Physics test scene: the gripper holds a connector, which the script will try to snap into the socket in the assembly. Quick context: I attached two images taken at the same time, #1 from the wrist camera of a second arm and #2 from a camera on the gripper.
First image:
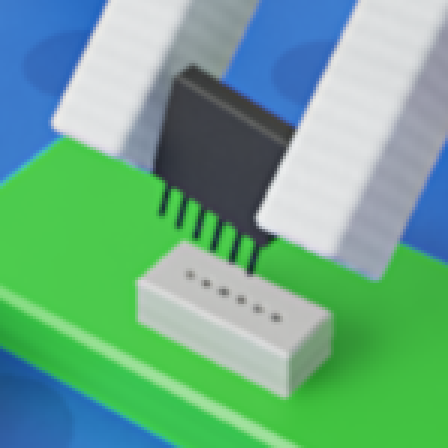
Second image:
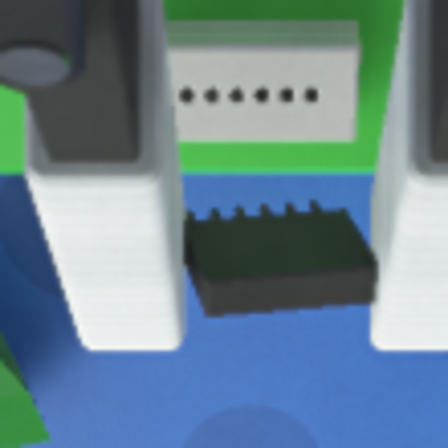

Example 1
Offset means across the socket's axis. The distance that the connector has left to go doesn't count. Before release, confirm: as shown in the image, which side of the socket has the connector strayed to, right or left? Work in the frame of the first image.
Left

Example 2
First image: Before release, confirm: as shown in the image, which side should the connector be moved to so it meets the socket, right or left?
Right

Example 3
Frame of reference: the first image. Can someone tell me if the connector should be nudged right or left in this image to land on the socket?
It should be nudged right.

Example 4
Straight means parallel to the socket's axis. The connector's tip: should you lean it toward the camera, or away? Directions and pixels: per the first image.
toward

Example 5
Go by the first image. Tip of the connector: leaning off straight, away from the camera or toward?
Away

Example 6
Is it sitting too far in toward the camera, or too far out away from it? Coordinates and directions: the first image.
Too far in toward the camera

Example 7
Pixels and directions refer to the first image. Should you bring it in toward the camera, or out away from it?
Out away from it

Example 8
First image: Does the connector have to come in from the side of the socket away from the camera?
No

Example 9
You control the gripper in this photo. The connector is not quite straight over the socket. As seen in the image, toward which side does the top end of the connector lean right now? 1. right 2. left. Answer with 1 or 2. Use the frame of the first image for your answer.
1
